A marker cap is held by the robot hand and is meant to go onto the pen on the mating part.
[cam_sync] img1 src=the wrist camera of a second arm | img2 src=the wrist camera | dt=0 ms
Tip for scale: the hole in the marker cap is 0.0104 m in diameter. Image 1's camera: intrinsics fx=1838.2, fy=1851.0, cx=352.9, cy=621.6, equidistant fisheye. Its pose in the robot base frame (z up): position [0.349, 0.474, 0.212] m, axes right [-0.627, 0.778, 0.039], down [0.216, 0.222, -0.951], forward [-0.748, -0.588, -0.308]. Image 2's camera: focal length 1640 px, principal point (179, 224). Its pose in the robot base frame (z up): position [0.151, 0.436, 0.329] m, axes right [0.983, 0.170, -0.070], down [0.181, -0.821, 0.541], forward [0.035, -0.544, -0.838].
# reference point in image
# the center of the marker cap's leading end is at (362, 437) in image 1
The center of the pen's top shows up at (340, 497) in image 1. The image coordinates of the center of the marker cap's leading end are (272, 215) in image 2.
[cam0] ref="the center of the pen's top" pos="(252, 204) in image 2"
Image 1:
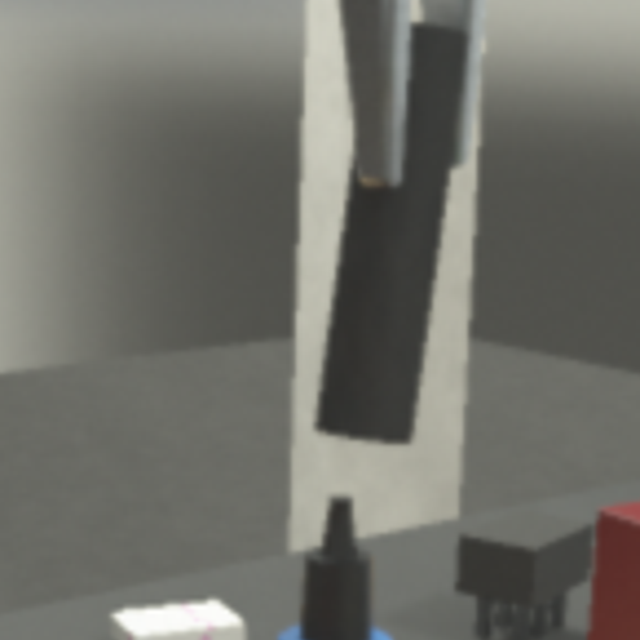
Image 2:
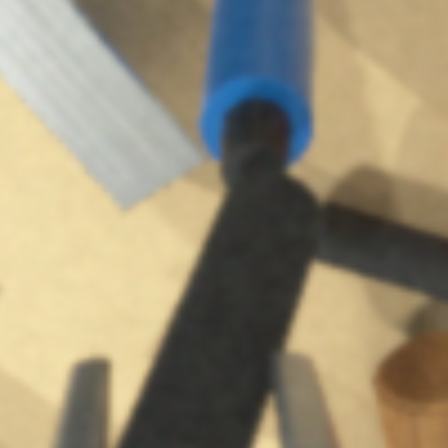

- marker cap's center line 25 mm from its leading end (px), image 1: (390, 242)
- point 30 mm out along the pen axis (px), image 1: (349, 268)
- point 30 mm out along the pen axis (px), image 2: (243, 348)
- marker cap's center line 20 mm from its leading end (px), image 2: (238, 306)
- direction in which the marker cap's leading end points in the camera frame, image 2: [0.24, -0.51, 0.83]
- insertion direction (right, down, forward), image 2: [0.07, -0.54, 0.84]
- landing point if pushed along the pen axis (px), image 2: (274, 175)
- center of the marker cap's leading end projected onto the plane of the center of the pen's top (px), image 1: (360, 506)

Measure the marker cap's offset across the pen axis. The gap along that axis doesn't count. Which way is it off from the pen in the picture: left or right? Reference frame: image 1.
Right

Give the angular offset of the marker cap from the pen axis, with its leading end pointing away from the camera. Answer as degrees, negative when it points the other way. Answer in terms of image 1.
-7.8

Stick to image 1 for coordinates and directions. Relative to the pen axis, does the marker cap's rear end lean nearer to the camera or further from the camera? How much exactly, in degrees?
7.8° further

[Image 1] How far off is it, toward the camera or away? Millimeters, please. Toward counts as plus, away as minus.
+4.4 mm

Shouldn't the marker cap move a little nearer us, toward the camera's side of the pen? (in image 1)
No

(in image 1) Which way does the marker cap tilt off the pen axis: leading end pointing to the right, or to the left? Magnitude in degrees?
5.7° left

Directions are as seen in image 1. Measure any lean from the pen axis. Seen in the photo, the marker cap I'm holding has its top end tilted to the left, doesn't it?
No

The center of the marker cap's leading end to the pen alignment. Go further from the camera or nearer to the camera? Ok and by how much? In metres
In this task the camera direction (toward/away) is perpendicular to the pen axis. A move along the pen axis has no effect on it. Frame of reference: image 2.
0.0044 m further

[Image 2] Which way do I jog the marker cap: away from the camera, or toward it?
away
